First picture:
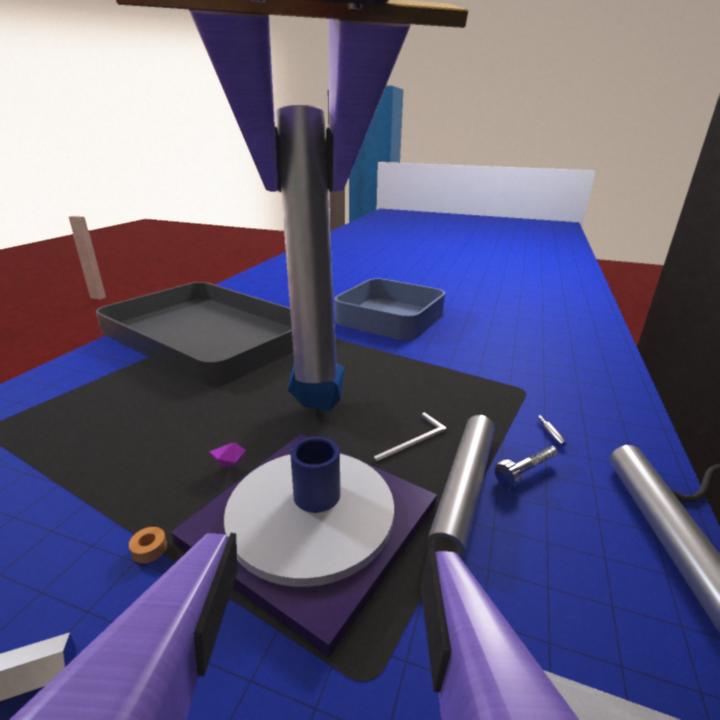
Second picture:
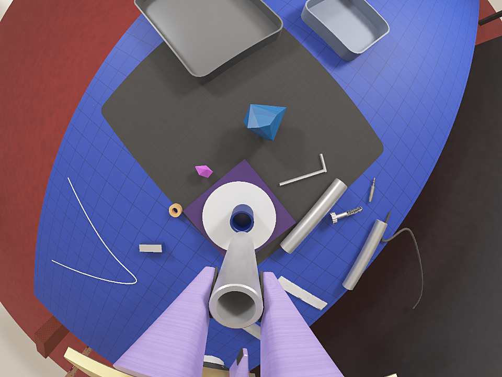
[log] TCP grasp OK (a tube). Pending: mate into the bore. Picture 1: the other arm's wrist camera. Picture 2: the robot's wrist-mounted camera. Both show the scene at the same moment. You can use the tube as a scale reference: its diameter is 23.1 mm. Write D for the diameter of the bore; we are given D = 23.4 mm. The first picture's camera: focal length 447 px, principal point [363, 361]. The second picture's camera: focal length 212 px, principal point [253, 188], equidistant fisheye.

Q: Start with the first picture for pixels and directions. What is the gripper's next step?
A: Swing the tube's tail end 11 degrees toward the viewer, pivoting on its tip. Move the tube 2 mm to the left and 3 mm away from the viewer. Then push it straight in.
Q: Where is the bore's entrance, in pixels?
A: [315, 451]
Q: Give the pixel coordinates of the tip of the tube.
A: [316, 376]
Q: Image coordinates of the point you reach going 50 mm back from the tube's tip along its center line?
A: [310, 285]
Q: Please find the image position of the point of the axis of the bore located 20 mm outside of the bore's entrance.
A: [314, 424]
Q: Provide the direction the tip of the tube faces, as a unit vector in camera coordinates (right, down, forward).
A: [0.03, 0.96, 0.28]
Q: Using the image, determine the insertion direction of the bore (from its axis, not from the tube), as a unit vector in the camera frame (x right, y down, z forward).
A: [-0.02, 0.89, 0.46]
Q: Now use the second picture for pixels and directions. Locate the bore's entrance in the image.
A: [241, 222]
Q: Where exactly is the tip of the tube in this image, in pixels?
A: [241, 242]
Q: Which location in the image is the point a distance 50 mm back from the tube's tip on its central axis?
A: [240, 256]
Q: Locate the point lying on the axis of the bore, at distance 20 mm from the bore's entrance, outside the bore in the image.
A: [241, 227]
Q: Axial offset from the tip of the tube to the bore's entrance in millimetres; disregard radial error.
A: 55 mm
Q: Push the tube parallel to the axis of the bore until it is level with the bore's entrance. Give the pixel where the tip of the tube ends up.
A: [243, 225]
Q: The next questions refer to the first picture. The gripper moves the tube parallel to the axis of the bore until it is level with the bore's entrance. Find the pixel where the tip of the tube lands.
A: [319, 454]
